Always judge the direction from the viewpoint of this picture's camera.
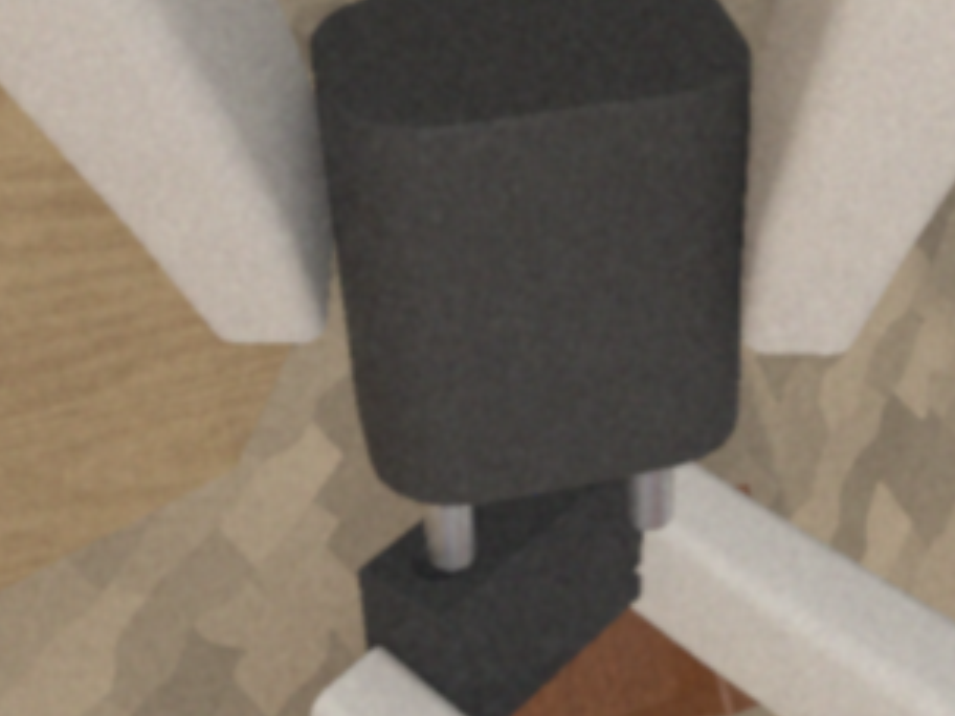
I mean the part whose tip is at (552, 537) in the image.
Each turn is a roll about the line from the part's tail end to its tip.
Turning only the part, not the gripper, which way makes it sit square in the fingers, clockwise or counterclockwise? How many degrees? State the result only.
16° clockwise
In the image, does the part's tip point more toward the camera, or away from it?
Away
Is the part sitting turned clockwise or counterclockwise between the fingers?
Counterclockwise
